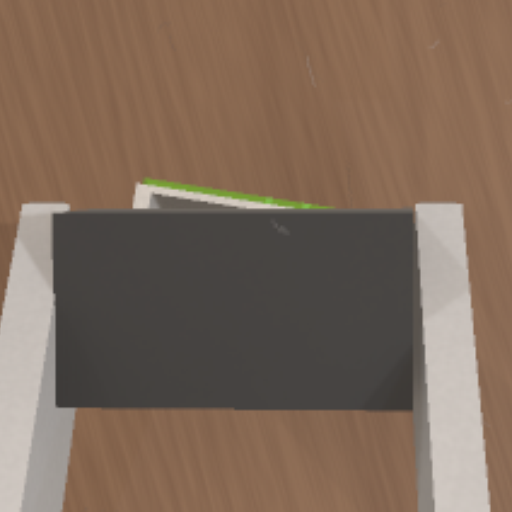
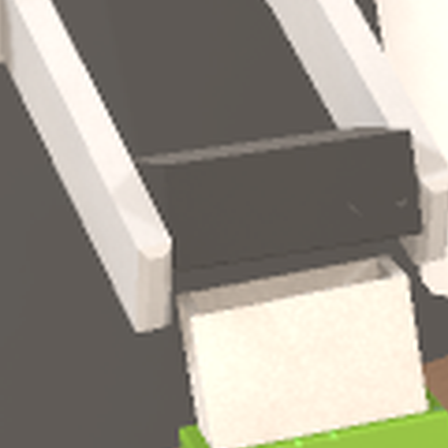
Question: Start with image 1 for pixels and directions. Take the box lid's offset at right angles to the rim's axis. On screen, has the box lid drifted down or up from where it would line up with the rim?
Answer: Down
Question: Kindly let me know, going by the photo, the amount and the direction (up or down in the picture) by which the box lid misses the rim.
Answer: Down, 3.8 mm
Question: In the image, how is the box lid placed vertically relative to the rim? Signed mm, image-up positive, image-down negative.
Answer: -3.8 mm
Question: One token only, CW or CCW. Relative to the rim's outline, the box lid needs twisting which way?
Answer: CW
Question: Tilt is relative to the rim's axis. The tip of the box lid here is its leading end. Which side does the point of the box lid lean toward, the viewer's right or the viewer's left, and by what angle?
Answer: The viewer's right, 4°
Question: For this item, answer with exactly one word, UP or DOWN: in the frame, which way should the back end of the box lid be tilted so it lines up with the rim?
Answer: UP
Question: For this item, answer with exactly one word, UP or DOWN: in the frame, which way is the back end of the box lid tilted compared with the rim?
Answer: DOWN
